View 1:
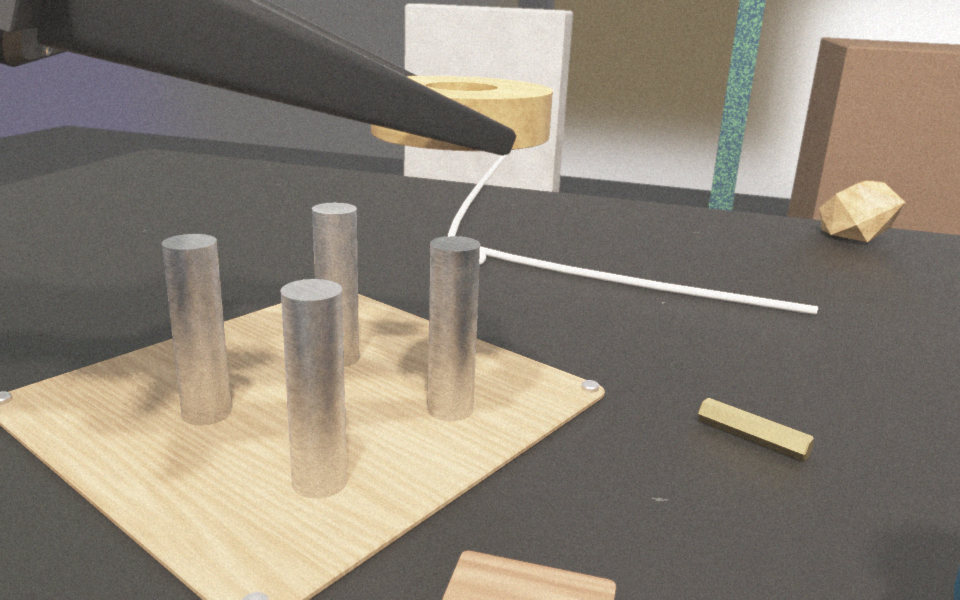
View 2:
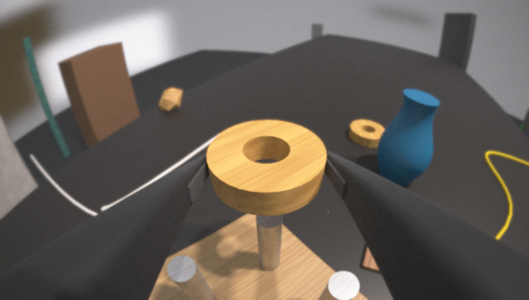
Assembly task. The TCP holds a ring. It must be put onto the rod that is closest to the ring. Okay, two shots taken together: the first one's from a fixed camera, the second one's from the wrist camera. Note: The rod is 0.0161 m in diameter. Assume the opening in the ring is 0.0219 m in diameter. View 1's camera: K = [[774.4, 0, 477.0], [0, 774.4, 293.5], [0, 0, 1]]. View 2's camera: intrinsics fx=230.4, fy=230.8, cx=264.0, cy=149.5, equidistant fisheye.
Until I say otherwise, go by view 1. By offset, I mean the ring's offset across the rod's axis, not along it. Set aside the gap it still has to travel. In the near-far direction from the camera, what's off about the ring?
It's too far from the camera.
